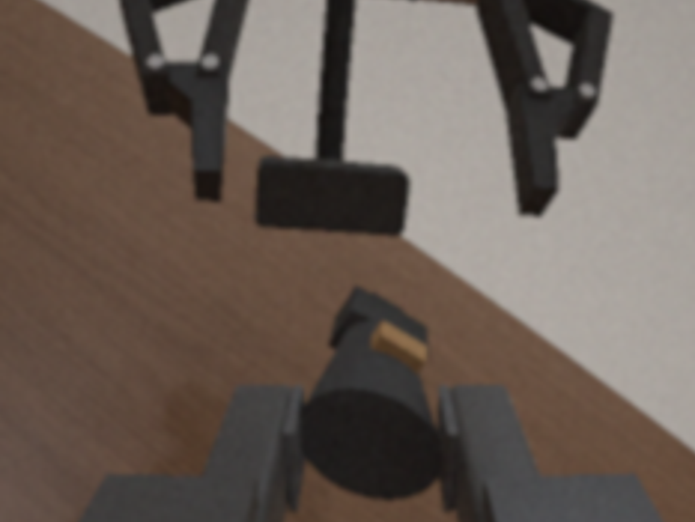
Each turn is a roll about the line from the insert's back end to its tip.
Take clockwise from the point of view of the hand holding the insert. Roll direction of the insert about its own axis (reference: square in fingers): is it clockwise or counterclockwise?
Clockwise
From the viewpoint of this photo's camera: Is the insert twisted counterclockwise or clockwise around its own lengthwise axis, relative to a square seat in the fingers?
Clockwise
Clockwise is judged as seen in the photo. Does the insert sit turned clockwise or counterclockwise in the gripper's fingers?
Clockwise
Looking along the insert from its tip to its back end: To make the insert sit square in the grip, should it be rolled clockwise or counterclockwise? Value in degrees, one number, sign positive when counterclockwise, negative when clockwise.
-32
